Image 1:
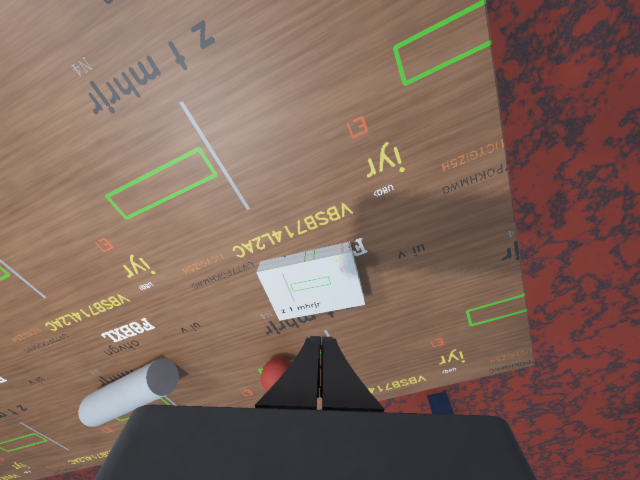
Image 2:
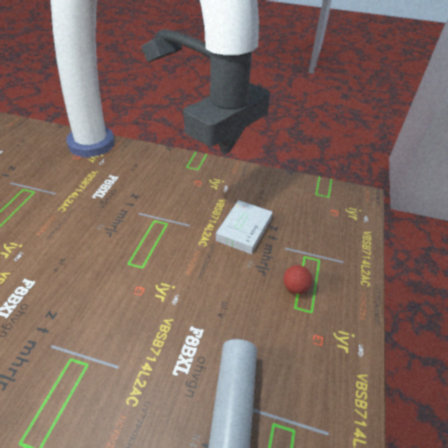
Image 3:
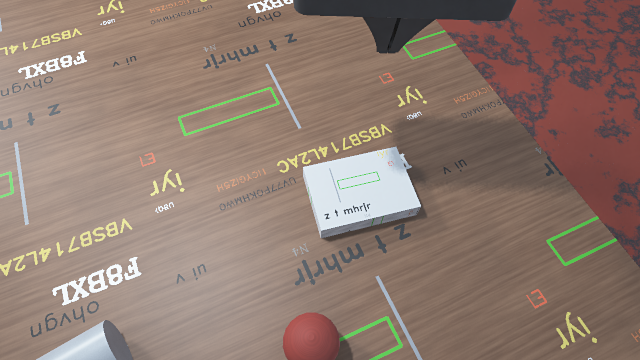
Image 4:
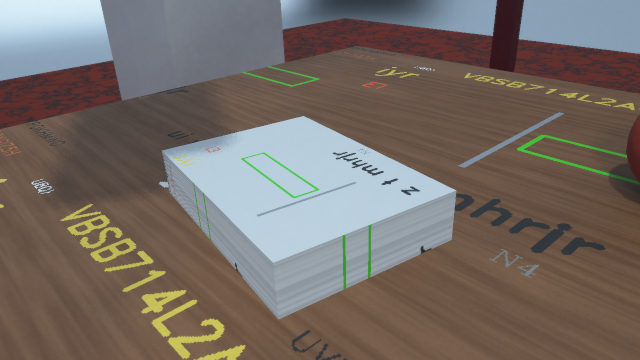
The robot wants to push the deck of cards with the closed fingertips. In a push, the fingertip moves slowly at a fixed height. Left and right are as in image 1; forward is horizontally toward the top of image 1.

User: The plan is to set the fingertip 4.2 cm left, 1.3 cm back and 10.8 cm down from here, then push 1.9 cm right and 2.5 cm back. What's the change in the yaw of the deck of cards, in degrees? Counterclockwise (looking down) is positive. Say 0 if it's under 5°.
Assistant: 0
